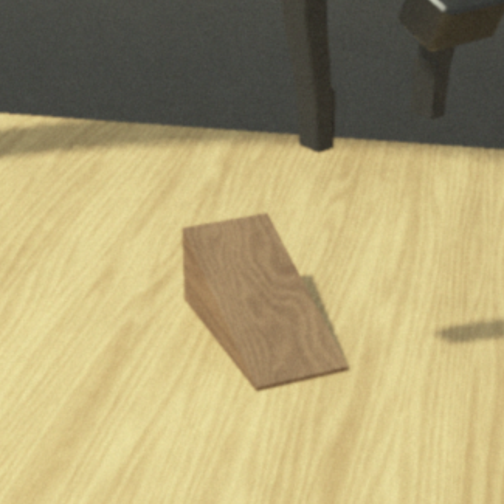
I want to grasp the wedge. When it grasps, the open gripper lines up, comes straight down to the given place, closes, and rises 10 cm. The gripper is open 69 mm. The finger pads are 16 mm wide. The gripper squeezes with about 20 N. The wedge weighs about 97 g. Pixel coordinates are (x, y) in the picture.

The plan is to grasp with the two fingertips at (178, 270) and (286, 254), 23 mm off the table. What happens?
It's held firmly, and lifts cleanly.
